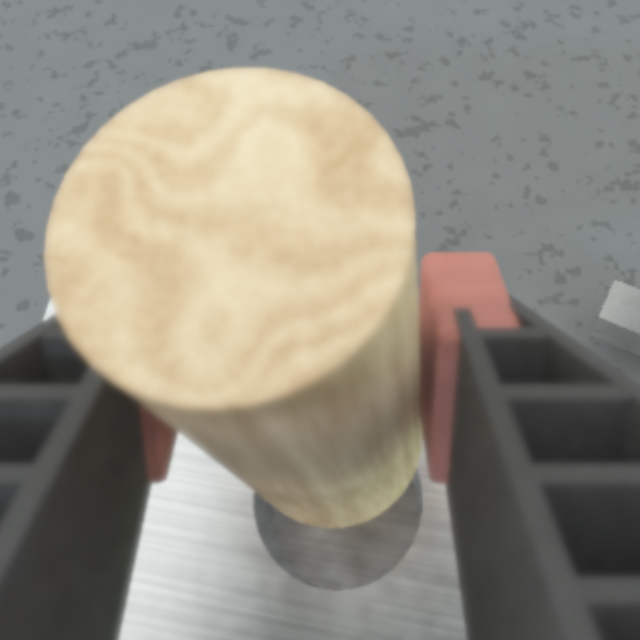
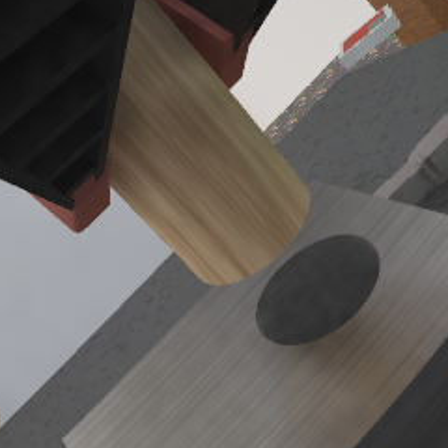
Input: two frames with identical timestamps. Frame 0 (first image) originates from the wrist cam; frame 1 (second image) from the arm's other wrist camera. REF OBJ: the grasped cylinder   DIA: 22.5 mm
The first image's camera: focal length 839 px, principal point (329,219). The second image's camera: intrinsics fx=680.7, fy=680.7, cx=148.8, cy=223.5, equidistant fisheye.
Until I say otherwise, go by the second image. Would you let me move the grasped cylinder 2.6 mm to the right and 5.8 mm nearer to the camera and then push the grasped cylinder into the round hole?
No. Swing the grasped cylinder's rear end 2.0° to the right, pivoting on its tip. Then make that move, and guide it straight in.
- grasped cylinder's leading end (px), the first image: (332,433)
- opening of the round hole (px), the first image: (337,497)
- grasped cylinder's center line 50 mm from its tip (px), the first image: (261,290)
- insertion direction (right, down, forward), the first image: [0.08, 0.42, 0.91]
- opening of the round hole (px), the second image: (316,287)
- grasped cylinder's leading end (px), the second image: (250,230)
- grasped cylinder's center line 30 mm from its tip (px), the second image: (128,91)
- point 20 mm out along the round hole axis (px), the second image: (248,200)
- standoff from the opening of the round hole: 12.6 mm
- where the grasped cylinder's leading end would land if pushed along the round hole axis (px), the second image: (291,280)
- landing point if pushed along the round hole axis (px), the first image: (339,450)

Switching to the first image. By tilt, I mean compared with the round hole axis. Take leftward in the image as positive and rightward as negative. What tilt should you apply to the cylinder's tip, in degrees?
1.6°

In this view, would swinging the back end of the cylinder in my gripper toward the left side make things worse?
Yes
